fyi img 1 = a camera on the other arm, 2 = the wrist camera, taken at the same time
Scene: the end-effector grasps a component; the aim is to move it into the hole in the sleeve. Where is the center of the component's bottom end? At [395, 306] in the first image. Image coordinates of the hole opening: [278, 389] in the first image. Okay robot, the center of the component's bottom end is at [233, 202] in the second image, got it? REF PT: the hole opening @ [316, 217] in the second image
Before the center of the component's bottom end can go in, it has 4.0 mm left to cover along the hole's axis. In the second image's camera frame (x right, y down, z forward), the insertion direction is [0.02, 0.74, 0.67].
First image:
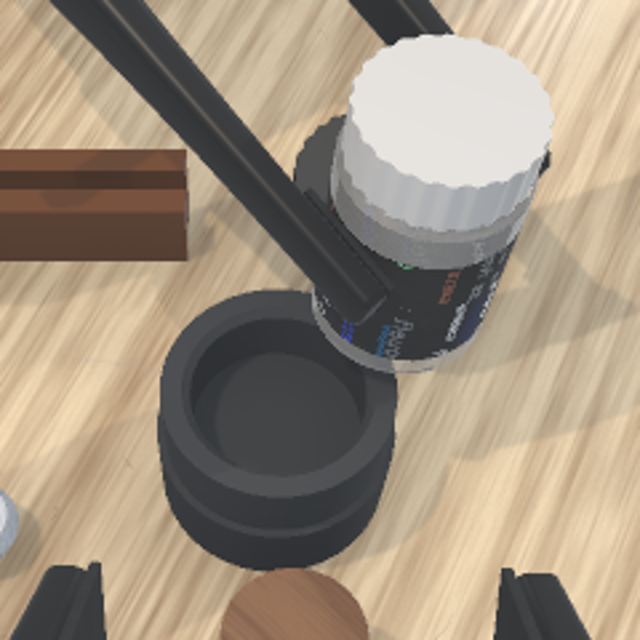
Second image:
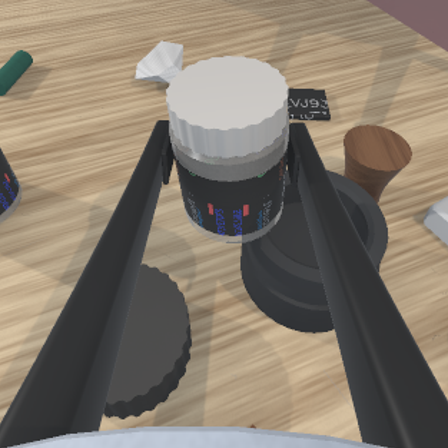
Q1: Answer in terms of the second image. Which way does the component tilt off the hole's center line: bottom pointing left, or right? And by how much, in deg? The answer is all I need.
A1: right, 3°

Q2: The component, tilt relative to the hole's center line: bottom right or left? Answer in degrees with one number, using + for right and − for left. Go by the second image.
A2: +3

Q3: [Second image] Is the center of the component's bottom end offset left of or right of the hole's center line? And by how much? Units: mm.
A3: left, 36.1 mm

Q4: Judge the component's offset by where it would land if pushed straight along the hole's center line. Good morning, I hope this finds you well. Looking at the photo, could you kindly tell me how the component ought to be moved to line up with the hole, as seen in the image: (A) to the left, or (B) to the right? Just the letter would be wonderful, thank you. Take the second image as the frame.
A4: B

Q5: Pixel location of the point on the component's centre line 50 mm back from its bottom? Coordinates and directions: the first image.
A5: [439, 154]

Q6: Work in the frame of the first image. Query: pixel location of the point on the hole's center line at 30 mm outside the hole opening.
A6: [283, 317]

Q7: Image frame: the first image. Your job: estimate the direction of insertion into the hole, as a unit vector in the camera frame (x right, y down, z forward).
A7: [0.00, 0.35, 0.94]

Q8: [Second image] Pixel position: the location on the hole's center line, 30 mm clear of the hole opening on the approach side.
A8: [329, 171]

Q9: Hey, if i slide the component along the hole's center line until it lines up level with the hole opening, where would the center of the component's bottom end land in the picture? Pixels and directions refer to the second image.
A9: [233, 208]

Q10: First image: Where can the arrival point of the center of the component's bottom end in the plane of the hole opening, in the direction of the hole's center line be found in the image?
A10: [393, 315]

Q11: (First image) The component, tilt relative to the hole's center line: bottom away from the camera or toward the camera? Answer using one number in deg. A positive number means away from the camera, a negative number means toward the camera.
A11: -3

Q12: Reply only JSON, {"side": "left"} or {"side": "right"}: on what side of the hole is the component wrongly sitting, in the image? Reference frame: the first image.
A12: {"side": "right"}
